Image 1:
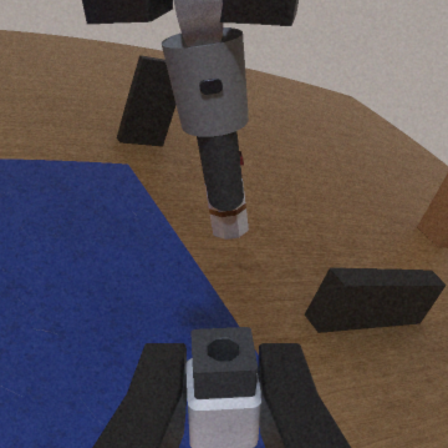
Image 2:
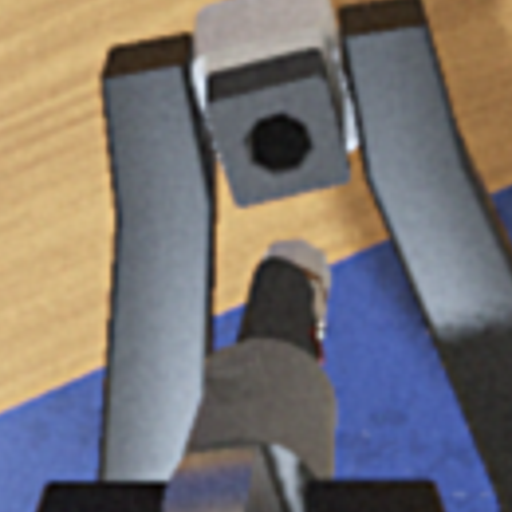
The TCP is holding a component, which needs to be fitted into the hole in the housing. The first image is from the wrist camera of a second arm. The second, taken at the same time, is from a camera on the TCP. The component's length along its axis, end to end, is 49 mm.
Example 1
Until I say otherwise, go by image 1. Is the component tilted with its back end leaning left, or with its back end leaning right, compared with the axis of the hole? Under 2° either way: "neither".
left
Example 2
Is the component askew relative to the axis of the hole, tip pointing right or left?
right
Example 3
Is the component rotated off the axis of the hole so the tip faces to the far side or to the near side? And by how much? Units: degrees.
far side, 1°
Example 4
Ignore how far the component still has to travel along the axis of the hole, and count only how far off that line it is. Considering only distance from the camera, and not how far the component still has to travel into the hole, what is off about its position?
It is too far from the camera
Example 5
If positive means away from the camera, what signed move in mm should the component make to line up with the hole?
-1.1 mm
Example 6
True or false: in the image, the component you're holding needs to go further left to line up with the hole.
True
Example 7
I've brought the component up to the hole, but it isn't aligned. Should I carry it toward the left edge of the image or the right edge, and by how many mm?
The left edge, 1.0 mm
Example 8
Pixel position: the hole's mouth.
(223, 348)
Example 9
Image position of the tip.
(230, 229)
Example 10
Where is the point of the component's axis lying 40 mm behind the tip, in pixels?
(197, 9)
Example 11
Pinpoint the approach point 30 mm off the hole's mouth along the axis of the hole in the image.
(224, 227)
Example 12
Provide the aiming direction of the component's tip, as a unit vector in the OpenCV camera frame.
[0.15, 0.71, 0.69]
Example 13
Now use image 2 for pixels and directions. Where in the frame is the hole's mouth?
(278, 144)
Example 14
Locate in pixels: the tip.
(294, 267)
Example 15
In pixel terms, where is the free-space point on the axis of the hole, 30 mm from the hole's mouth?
(286, 285)
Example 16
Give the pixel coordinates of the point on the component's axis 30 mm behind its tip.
(259, 466)
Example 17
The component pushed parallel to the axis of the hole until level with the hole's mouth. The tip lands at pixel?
(286, 133)
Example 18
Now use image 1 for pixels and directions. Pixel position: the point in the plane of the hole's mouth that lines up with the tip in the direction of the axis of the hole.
(228, 345)
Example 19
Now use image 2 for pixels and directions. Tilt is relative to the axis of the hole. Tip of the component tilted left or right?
Right
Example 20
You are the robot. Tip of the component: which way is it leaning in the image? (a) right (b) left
a
